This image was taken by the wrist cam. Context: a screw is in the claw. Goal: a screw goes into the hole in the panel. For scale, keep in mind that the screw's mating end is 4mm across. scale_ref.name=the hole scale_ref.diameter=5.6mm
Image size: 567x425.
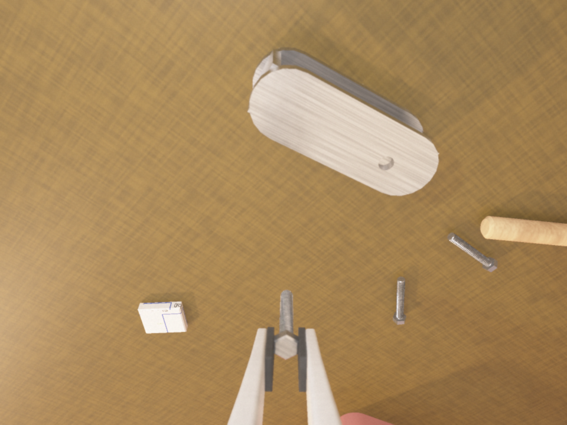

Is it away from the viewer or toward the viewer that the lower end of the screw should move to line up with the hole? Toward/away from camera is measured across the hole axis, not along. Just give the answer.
Toward
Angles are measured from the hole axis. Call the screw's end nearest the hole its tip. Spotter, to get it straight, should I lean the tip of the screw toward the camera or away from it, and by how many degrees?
Toward the camera, 21.3°
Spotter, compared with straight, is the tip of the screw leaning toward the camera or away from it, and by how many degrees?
Away from the camera, 21.3°
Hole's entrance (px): [386, 163]
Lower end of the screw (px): [286, 295]
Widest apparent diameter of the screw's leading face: 12 px
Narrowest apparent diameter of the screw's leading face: 11 px
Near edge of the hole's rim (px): [385, 156]
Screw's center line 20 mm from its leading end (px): [286, 326]
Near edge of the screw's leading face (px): [285, 289]
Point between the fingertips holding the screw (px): [286, 342]
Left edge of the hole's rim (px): [378, 164]
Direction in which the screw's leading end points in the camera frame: [0.00, -0.25, 0.97]
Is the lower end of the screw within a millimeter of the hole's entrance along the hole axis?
No
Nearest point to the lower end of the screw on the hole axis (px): [410, 224]
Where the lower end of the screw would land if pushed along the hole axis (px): [285, 228]
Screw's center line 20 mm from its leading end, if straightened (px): [287, 347]
